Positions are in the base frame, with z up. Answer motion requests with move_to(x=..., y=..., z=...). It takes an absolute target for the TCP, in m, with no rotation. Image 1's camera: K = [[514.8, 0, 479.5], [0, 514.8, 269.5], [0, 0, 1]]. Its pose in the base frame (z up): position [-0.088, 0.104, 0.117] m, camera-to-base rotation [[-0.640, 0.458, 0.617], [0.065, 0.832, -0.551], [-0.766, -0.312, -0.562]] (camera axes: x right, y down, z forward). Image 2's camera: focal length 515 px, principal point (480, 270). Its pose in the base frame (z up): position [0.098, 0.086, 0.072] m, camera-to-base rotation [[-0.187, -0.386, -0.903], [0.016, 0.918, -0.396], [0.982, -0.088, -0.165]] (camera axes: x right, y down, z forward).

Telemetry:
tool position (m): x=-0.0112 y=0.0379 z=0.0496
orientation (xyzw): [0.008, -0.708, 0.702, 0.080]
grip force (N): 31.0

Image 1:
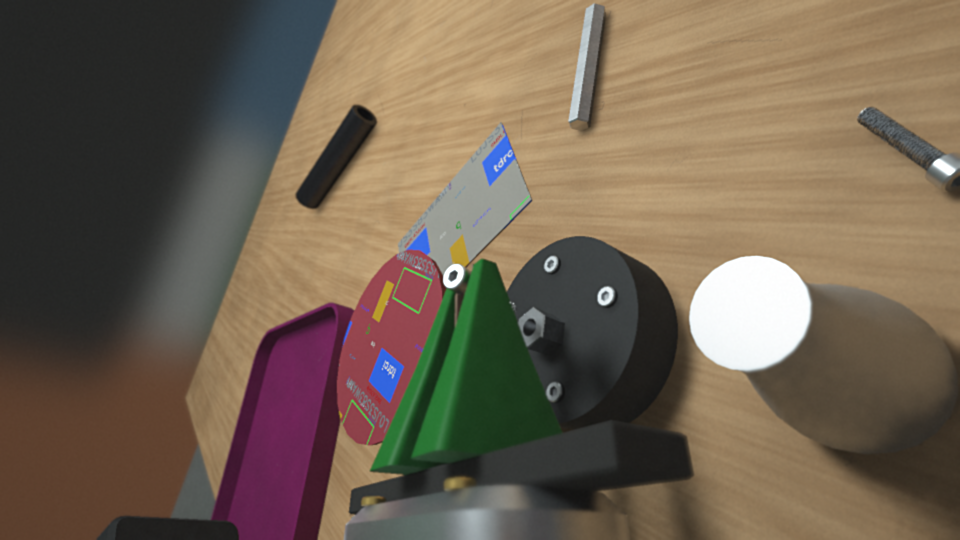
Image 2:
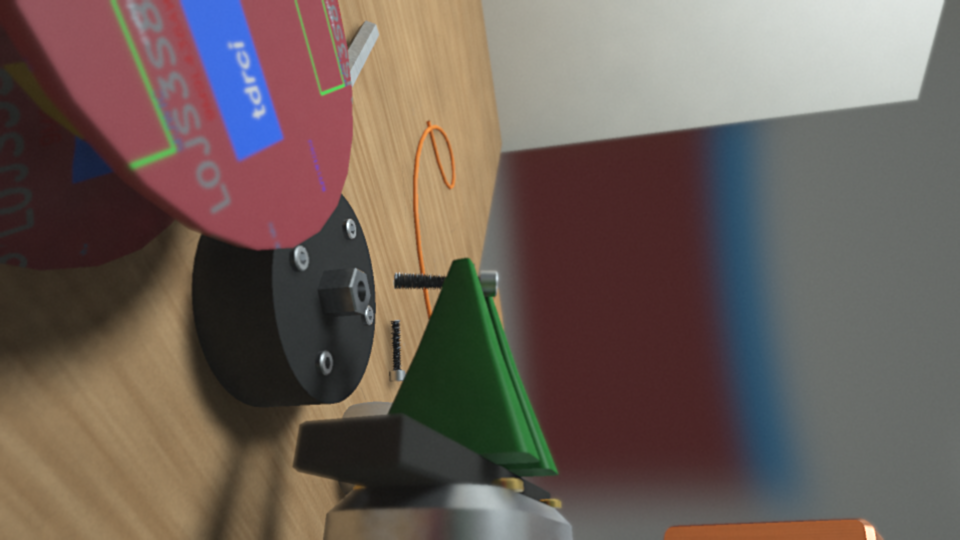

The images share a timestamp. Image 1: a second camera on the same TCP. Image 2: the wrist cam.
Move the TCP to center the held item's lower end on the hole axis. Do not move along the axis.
move_to(x=-0.0103, y=0.0402, z=0.0496)
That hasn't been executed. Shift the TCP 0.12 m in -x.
move_to(x=-0.1312, y=0.0379, z=0.0496)
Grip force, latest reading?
31.0 N
